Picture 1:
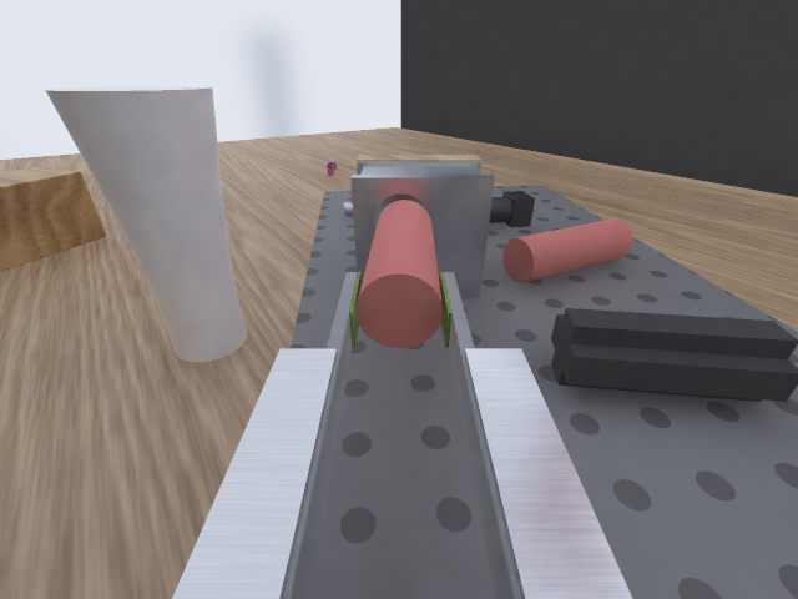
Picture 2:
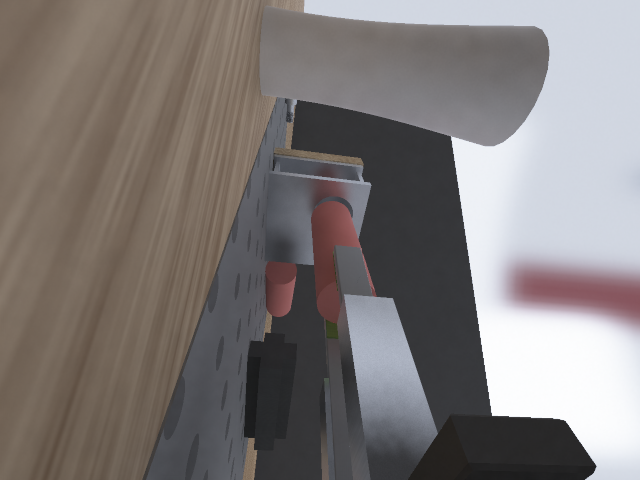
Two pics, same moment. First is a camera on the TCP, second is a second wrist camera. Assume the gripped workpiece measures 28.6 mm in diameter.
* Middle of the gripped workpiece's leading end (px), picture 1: (404, 226)
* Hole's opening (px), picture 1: (401, 220)
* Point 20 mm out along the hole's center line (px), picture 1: (401, 234)
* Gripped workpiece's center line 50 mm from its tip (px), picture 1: (402, 266)
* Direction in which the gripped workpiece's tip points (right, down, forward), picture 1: [0.03, -0.49, 0.87]
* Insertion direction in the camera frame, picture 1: [0.00, -0.51, 0.86]
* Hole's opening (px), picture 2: (333, 214)
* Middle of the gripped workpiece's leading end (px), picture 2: (330, 219)
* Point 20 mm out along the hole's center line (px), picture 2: (335, 228)
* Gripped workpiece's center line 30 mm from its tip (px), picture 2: (335, 240)
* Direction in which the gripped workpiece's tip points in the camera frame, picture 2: [-0.06, -0.51, 0.86]
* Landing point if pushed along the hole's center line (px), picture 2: (330, 216)
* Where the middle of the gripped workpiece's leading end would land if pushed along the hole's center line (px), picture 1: (404, 223)
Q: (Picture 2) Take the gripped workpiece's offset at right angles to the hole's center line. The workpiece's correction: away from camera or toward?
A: Toward the camera.
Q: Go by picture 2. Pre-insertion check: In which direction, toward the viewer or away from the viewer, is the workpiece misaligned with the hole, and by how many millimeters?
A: Away from the viewer, 1.1 mm
